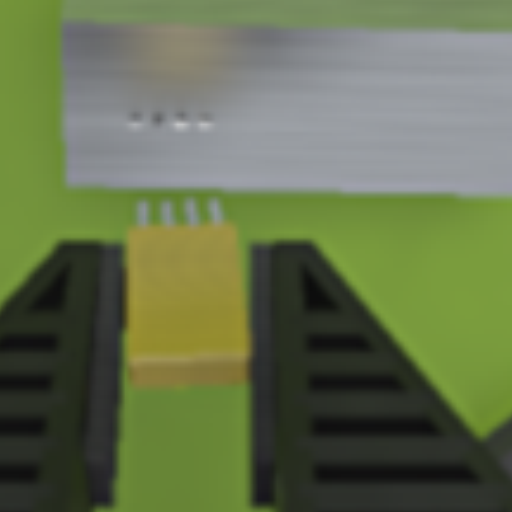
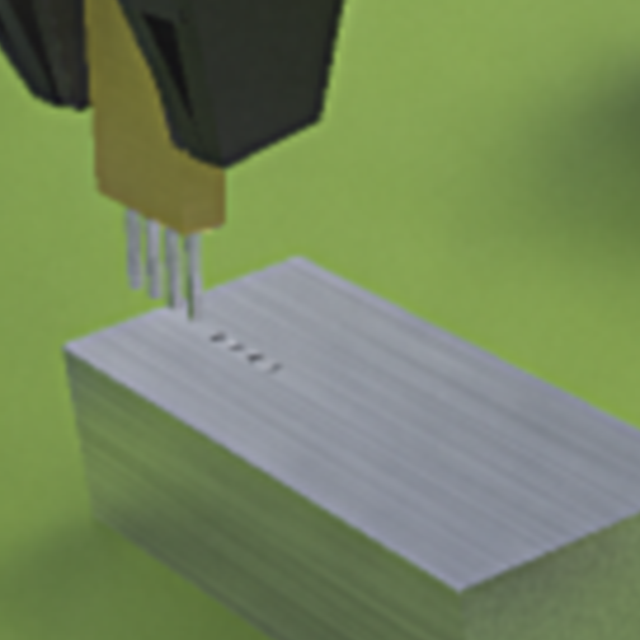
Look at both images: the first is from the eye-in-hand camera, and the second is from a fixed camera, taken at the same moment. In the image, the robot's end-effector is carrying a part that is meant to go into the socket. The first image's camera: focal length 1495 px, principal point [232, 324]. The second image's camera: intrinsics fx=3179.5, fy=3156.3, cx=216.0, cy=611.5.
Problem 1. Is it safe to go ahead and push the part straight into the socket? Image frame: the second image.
No. Tilt the part's rear end 6 degrees to the left, pivoting on its tip. Twist it 3 degrees clockwise, as seen from its rear end. Shift the part 5 mm to the right and 4 mm further from the camera. Then slide it straight in.
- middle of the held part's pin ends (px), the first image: [179, 203]
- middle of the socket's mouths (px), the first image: [170, 120]
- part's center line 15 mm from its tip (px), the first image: [184, 281]
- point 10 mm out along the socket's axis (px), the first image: [170, 175]
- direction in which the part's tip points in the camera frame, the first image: [-0.06, -0.59, 0.80]
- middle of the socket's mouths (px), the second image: [245, 351]
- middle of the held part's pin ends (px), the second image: [165, 302]
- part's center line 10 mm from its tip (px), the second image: [158, 169]
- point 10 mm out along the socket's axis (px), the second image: [226, 225]
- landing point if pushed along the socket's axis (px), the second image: [178, 384]
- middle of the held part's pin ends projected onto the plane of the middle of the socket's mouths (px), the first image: [179, 168]

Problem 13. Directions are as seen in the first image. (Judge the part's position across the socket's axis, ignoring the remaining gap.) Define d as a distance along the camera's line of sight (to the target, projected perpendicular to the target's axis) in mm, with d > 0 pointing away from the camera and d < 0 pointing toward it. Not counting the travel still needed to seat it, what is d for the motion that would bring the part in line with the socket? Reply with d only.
-6
